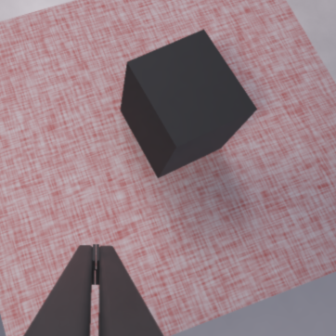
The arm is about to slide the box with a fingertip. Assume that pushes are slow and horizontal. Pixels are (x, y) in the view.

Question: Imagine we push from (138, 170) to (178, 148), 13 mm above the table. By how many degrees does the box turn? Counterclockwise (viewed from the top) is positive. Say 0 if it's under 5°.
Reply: 25
